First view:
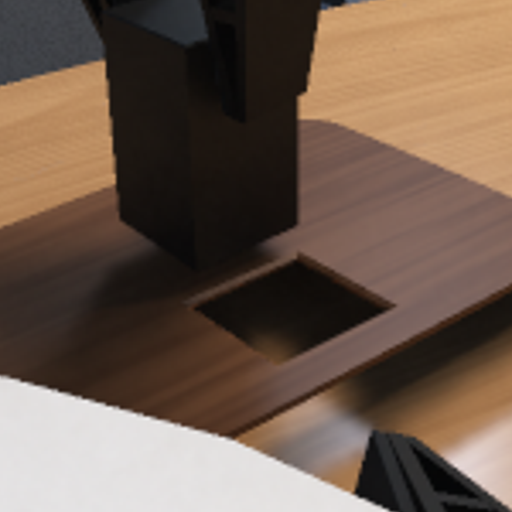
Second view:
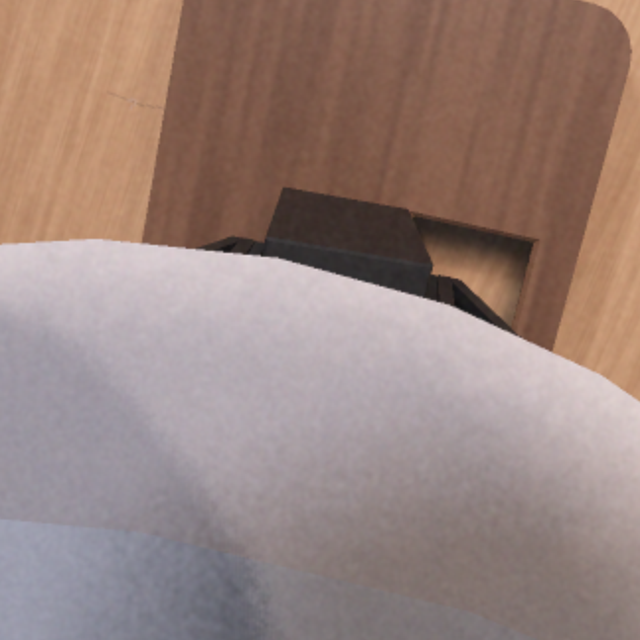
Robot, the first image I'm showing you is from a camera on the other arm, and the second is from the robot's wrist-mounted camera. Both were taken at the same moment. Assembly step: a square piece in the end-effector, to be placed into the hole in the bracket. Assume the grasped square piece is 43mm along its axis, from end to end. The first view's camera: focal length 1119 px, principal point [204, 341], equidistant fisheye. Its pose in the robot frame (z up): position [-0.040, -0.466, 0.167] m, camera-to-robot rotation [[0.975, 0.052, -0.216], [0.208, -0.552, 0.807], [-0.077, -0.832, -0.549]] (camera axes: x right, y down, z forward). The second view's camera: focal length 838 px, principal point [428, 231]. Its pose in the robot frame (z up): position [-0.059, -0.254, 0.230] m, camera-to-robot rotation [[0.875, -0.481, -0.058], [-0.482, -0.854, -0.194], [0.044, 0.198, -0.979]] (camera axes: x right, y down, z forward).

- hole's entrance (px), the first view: [288, 304]
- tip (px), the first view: [208, 224]
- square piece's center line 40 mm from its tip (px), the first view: [199, 27]
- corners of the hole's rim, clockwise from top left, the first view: [188, 302], [297, 254], [390, 306], [278, 362]
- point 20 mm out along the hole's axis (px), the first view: [283, 202]
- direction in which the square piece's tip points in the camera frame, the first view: [0.04, 0.80, 0.60]
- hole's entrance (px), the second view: [460, 288]
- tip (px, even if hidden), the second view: [335, 257]
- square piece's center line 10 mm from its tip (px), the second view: [335, 271]
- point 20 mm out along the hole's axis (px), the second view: [468, 318]
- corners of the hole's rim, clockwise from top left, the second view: [413, 216], [534, 243], [504, 358], [386, 333]
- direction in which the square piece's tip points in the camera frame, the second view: [-0.11, -0.22, 0.97]
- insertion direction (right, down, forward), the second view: [-0.04, -0.20, 0.98]
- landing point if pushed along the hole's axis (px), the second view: [336, 252]
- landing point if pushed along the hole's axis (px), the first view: [210, 247]
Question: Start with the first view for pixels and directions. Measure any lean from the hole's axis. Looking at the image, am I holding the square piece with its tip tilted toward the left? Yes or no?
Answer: Yes
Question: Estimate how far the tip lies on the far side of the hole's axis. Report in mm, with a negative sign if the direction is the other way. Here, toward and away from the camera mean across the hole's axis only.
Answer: 22.5
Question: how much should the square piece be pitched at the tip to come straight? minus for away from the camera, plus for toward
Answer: +3°
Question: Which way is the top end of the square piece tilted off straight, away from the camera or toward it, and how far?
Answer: Toward the camera, 3 degrees
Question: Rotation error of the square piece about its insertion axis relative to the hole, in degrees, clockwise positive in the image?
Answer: -2
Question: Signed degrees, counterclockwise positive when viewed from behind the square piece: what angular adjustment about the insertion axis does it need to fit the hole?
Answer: -2
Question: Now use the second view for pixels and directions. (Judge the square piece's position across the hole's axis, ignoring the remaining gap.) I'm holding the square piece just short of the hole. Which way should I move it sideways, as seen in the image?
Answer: Right.
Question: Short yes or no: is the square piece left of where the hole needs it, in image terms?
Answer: Yes
